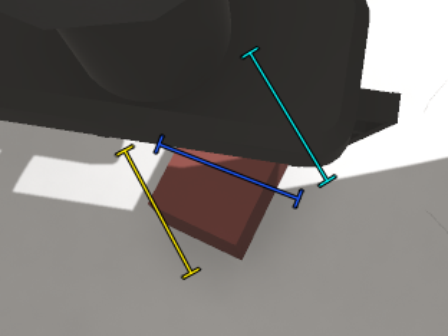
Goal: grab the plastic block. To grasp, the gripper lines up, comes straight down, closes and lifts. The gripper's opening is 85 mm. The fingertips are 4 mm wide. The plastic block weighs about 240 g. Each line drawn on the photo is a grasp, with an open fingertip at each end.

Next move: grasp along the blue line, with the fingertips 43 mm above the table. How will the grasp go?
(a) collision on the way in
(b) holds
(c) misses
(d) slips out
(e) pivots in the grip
b
